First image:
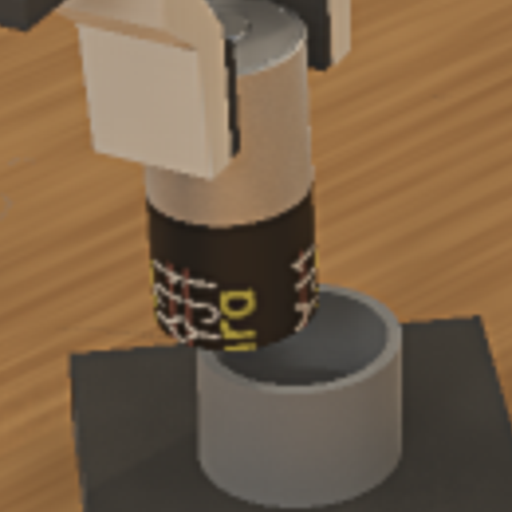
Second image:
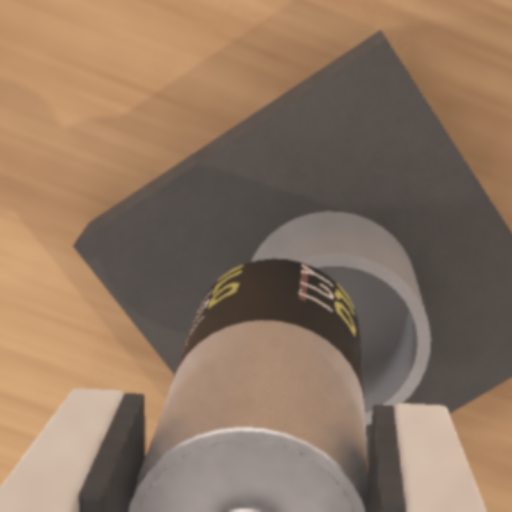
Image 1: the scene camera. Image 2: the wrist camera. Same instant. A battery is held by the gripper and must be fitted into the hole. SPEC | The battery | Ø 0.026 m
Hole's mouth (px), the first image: [299, 337]
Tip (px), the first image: [236, 307]
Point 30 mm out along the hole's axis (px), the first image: [297, 176]
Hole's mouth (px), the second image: [333, 344]
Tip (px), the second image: [277, 335]
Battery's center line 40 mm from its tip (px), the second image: [255, 485]
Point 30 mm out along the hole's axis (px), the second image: [339, 444]
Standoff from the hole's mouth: 9 mm
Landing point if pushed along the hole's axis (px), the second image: [279, 310]
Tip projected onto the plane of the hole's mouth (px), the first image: [237, 356]
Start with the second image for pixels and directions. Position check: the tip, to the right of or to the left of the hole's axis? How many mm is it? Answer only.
Left, 9 mm
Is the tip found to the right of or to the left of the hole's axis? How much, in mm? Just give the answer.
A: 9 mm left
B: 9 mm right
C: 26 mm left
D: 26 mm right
A
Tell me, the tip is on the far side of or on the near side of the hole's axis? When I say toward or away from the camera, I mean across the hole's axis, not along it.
Near side
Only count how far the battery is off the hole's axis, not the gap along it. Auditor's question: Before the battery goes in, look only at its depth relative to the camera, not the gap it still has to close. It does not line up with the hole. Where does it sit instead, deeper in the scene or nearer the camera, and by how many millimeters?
Nearer the camera, 6 mm
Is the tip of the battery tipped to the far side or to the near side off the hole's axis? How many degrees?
Far side, 1°
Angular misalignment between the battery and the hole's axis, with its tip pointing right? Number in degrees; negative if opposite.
2
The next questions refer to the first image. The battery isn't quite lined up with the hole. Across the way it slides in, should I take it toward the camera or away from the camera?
away
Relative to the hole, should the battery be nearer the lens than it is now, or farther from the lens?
Farther
